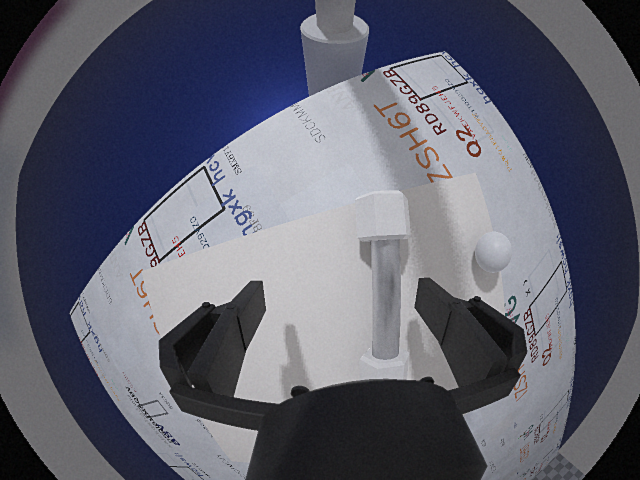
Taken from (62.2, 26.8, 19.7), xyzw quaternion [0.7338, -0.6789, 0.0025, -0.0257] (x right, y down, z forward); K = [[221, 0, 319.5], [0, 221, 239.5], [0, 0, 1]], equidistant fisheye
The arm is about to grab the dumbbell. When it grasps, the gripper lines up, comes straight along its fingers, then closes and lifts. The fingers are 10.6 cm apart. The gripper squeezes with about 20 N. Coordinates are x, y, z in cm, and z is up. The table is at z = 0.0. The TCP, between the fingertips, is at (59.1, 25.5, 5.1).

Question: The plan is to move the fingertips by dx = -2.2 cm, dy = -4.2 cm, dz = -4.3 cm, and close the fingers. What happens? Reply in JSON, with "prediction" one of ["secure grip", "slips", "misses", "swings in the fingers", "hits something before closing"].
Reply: {"prediction": "secure grip"}

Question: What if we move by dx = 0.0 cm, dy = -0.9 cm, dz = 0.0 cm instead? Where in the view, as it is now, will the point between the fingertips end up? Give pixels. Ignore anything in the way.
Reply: (356, 297)

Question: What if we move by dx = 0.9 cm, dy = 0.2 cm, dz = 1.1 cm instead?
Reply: (341, 285)

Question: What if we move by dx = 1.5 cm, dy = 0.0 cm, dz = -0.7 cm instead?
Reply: (343, 273)

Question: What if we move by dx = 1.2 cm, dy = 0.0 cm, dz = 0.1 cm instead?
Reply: (343, 280)
